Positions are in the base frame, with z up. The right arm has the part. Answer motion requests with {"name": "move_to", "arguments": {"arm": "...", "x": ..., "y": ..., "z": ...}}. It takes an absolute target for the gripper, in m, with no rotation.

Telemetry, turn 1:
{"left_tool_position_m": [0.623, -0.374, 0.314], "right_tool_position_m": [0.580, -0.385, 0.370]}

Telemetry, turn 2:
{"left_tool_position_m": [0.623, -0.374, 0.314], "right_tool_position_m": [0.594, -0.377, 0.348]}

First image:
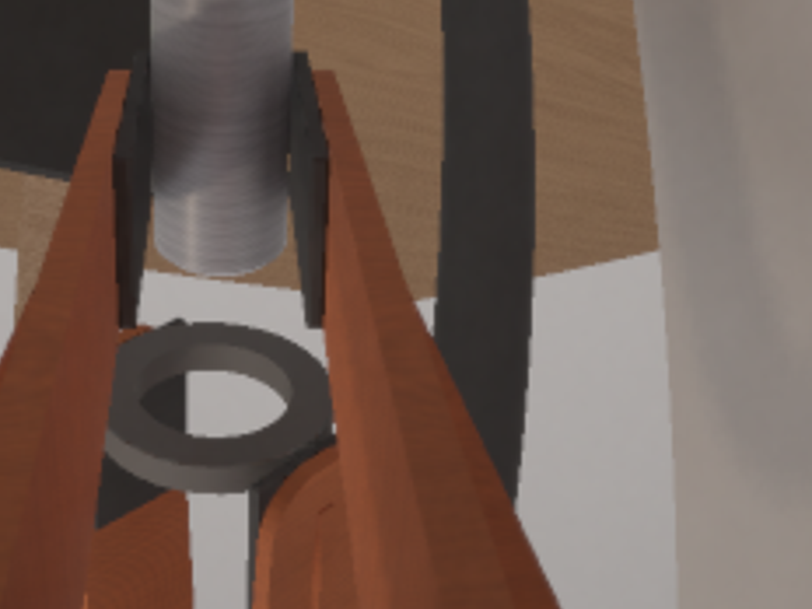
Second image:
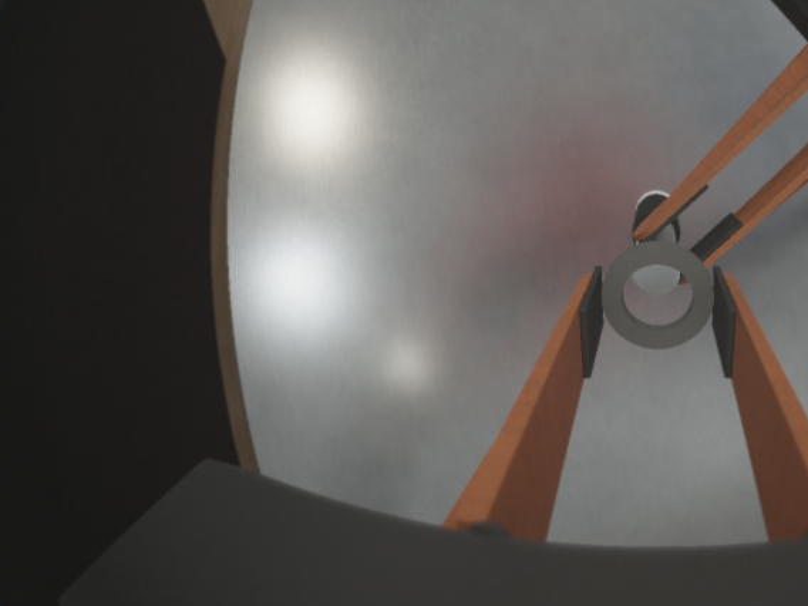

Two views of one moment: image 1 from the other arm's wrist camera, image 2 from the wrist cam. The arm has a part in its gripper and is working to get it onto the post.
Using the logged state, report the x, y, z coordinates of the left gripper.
[0.623, -0.374, 0.314]
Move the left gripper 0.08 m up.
{"name": "move_to", "arguments": {"arm": "left", "x": 0.623, "y": -0.374, "z": 0.394}}
